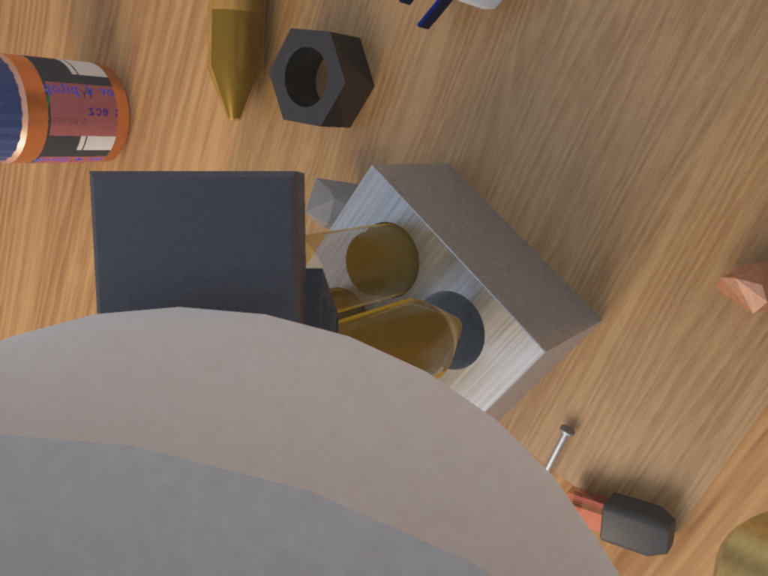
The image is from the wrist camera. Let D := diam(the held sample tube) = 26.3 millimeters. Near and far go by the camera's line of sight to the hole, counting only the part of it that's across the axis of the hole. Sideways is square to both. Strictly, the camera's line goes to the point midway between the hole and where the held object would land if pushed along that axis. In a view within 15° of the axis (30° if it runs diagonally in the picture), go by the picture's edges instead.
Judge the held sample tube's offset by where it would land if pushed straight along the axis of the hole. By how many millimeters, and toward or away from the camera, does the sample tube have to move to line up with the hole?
5 mm away from the camera.
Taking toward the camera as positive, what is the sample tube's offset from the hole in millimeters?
5 mm
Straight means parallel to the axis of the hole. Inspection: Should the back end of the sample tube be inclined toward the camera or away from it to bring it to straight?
The back end should be inclined 2° away from the camera.
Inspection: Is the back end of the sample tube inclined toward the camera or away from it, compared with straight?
The back end is inclined 2° toward the camera.
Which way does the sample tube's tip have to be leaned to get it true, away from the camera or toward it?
Toward
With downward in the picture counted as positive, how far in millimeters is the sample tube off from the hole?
-1 mm
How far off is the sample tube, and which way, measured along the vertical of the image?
1 mm toward the top
